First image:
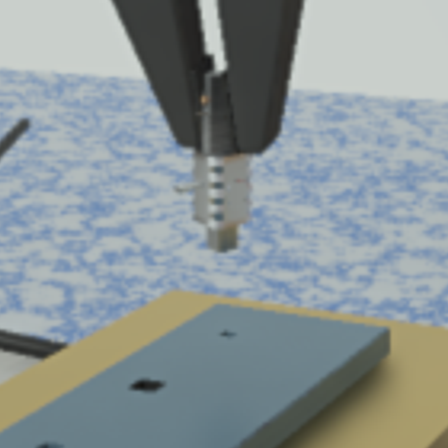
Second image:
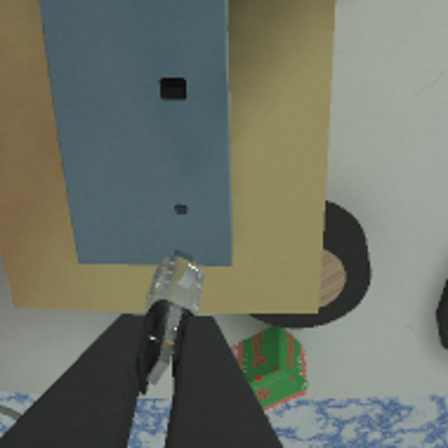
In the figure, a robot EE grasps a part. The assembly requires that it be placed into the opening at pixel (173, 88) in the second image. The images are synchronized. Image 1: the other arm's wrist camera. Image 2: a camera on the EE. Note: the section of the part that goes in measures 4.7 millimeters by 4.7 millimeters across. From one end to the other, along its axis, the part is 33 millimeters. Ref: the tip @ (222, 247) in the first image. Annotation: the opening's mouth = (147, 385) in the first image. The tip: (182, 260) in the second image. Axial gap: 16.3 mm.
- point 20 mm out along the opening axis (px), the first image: (145, 271)
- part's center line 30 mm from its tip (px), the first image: (221, 90)
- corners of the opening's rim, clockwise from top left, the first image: (125, 388), (141, 378), (168, 383), (153, 393)
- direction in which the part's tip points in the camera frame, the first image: [0.01, 0.95, 0.32]
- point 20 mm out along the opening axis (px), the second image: (163, 144)
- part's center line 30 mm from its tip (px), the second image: (160, 359)
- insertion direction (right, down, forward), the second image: [0.00, -0.50, 0.86]
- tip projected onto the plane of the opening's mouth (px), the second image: (187, 212)
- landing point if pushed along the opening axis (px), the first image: (222, 332)

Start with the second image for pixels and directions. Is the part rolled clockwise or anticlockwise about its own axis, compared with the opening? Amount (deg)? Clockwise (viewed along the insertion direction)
Unclear from this view: probably between 42.0° clockwise and 15.0° clockwise. A closer look or another angle would help.

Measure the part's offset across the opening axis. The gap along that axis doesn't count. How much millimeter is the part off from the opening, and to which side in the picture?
6.6 mm to the right

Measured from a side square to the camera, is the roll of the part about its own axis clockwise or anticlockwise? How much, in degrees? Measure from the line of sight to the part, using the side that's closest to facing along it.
Hard to tell from this view: somewhere between 29.0° clockwise and 2.0° clockwise. A closer look or another angle would help.

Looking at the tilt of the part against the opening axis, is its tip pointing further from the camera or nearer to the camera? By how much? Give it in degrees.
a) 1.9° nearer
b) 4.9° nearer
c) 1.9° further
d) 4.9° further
d

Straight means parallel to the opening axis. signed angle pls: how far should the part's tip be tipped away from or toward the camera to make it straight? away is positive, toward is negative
-4.9°

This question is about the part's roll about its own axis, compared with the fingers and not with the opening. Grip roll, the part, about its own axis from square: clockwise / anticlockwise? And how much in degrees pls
Hard to tell from this view: probably between 40.0° clockwise and 12.0° clockwise. A closer look or another angle would help.

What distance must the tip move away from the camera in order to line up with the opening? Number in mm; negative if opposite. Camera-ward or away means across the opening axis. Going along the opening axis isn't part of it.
-30.6

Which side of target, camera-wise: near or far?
Far.

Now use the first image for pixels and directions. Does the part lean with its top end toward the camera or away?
toward

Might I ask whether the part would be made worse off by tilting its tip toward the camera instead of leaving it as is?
No

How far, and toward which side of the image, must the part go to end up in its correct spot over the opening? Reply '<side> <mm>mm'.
left 13.5mm

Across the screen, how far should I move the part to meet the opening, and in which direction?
13.5 mm to the left
